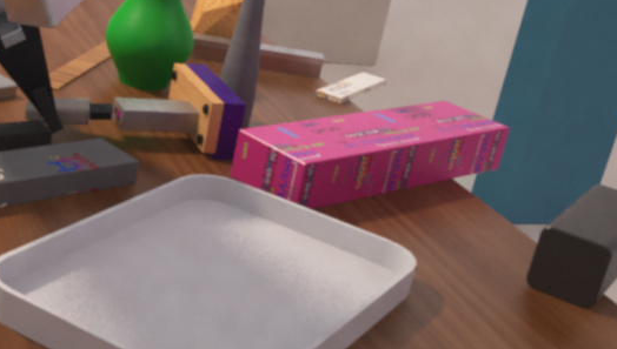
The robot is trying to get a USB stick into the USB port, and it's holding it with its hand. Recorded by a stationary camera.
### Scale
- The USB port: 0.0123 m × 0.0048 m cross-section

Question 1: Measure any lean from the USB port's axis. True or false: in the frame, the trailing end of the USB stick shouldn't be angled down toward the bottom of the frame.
True
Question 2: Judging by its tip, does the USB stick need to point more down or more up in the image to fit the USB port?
down
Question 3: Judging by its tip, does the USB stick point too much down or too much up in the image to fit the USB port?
up
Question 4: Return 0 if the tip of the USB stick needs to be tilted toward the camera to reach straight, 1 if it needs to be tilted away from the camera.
1
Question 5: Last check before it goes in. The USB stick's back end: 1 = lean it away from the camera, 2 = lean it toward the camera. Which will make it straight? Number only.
2
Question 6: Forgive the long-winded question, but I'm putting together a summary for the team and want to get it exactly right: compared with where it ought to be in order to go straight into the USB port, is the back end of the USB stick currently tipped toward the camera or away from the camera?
Away
